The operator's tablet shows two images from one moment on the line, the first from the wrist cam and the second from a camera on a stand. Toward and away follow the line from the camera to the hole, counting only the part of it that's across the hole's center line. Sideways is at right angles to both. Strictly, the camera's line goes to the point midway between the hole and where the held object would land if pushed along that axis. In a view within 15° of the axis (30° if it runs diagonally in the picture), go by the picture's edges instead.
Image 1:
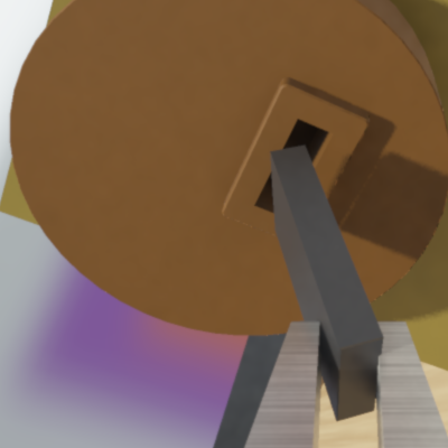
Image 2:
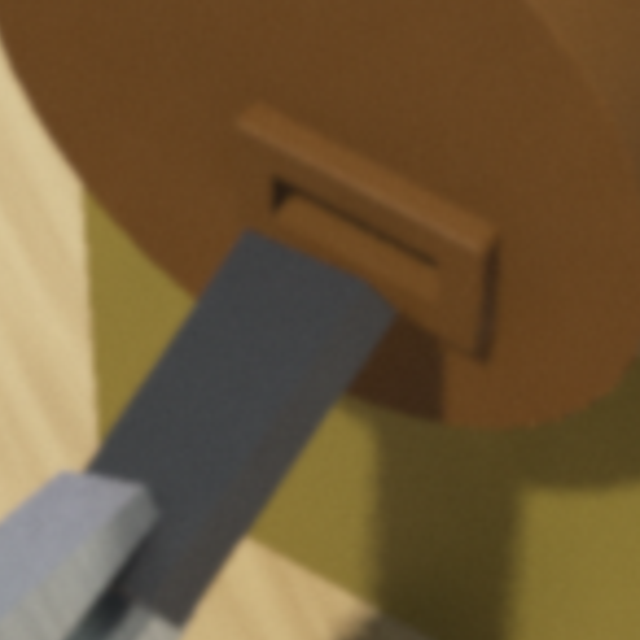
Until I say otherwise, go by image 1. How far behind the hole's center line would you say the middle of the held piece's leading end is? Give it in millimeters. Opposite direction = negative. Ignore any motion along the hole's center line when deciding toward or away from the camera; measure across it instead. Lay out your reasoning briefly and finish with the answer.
Image 1: leading end at [289, 189], hole at [292, 170]
Image 2: leading end at [321, 269], hole at [354, 239]
Let g be the gap along the axis, d the offset away from image 1's camera, and s the offset to the right in image 1
s ≈ -0.2 mm
In image 1 it looks 3.6 mm out along the axis: 0.52 g + 0.85 d = 3.6
In image 2 it looks 4.9 mm out along the axis: 0.84 g + 0.34 d + 0.41 s = 4.9
Solving: g = 5.6 mm, d = 0.8 mm
Answer: 0.8
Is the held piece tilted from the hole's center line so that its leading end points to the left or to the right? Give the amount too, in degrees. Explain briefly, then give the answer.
Leading end at [289, 189]
30 mm back along its center line: [333, 312]
If it were straight, that would be at [274, 292]
The difference has a component of 62.0 px to the right
At about 6.24 px/mm, that's 62.0 / 6.24 = 9.9 mm
Its rear end leans asin(9.9 / 30) = 19° that way, so its leading end points to the left
Answer: left, 19°
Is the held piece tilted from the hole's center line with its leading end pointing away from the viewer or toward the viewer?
toward
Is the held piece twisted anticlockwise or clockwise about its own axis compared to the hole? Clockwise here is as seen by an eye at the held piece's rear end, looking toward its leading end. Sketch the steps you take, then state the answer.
Across its leading end, its midline runs from [272, 192] to [305, 185]
Matched to the hole, that would run from [273, 186] to [303, 191]
So it's rolled about 26° anticlockwise
Answer: anticlockwise
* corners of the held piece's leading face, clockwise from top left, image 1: [269, 150], [304, 144], [305, 223], [274, 229]
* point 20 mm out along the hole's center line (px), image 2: [256, 359]
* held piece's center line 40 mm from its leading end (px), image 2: [123, 562]
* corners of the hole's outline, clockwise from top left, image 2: [272, 174], [439, 262], [436, 305], [272, 217]
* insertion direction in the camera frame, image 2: [0.55, -0.76, 0.34]
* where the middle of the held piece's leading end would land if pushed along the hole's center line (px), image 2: [348, 236]
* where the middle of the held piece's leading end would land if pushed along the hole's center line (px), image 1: [291, 174]
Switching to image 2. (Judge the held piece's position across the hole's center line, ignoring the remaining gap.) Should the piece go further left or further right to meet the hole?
right
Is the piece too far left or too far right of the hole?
left
